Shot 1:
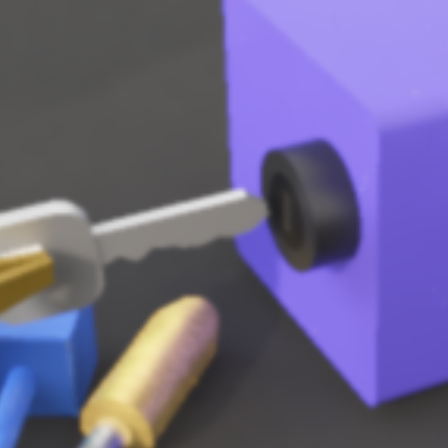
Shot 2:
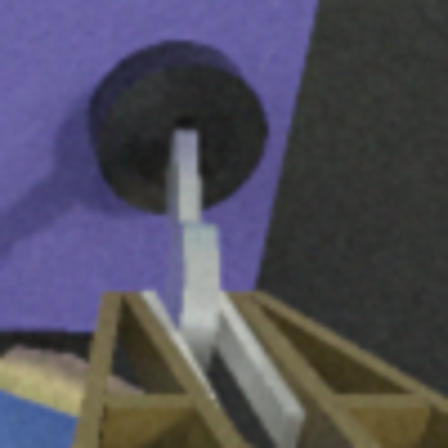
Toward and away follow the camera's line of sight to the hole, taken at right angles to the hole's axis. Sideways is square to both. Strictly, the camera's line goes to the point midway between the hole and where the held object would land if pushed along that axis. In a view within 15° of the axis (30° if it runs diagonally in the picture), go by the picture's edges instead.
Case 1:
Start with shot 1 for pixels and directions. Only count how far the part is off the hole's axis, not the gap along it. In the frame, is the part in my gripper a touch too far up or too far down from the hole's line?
up
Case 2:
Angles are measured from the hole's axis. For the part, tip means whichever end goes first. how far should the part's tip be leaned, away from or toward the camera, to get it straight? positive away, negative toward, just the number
+12.8°
